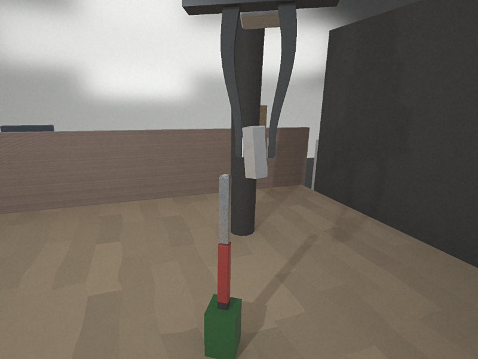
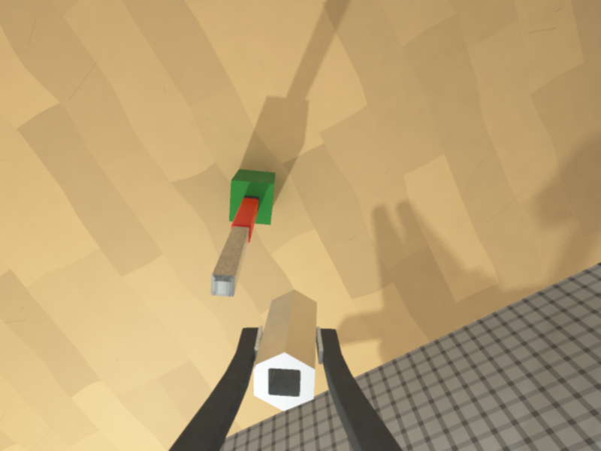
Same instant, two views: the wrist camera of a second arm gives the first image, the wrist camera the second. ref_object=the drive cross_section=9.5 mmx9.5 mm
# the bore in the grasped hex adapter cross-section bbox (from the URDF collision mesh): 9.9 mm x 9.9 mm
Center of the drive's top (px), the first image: [225, 174]
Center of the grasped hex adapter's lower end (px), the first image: [256, 176]
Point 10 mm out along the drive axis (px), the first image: [225, 164]
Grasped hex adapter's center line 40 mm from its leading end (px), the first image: [254, 128]
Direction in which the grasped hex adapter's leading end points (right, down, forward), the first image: [0.08, 0.97, 0.24]
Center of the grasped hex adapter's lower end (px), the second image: [294, 312]
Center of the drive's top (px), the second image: [222, 287]
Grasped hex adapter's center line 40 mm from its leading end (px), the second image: [284, 378]
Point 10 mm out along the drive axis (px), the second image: [217, 299]
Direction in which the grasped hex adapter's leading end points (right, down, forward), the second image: [0.06, -0.30, 0.95]
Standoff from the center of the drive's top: 3.1 mm
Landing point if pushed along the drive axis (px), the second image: [293, 308]
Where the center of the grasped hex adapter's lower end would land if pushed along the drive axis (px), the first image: [256, 179]
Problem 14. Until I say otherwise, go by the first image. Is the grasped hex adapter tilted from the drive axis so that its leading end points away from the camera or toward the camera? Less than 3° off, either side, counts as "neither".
neither
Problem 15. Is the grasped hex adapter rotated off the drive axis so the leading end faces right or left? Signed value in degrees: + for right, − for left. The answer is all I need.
+5.4
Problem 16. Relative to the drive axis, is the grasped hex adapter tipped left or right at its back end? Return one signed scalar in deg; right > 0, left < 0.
-5.4
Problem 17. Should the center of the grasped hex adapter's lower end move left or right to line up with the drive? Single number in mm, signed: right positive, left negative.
-27.6
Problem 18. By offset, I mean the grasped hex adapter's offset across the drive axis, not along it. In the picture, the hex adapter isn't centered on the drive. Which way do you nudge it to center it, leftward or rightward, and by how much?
Leftward, 27.6 mm
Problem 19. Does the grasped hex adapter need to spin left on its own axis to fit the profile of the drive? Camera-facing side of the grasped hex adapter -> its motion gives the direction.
Yes
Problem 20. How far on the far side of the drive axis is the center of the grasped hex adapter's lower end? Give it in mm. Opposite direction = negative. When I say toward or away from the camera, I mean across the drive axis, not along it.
-12.8
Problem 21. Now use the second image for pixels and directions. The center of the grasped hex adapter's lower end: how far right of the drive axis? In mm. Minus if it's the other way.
+29.9
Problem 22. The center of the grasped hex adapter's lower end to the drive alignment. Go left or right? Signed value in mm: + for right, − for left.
-29.9
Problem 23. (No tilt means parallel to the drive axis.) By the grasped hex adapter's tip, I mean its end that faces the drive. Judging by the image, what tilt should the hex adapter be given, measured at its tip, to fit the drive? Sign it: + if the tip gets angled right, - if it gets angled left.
-5.6°
